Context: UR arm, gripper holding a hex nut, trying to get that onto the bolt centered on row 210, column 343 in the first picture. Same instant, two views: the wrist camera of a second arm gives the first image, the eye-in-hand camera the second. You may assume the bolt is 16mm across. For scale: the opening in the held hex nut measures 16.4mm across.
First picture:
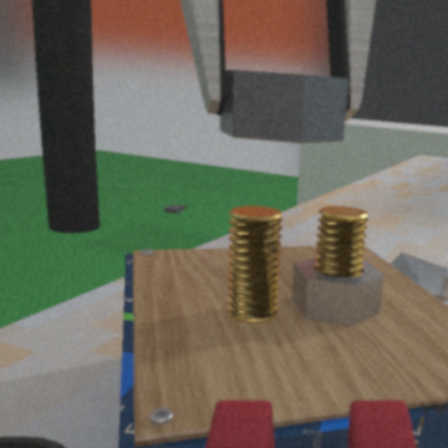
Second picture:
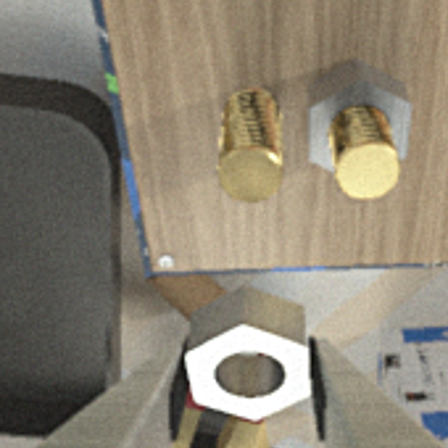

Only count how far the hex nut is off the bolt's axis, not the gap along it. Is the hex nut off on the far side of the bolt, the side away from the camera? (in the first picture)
No

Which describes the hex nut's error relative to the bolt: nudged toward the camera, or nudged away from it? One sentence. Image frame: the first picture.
It's nudged toward the camera.
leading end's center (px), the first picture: (280, 136)
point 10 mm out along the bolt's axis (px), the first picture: (346, 178)
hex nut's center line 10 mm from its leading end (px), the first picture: (282, 91)
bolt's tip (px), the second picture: (368, 172)
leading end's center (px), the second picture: (250, 331)
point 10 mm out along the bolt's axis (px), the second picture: (373, 195)
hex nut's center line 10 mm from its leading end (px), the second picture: (250, 363)
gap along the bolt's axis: 2.43 cm
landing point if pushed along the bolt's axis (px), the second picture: (252, 266)
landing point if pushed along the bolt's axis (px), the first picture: (275, 236)

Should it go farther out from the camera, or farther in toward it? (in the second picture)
Farther in toward the camera, 25.2 mm.

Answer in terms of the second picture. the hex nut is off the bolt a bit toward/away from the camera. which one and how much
away, 25.2 mm

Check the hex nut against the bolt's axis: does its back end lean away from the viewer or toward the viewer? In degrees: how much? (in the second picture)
0.0°
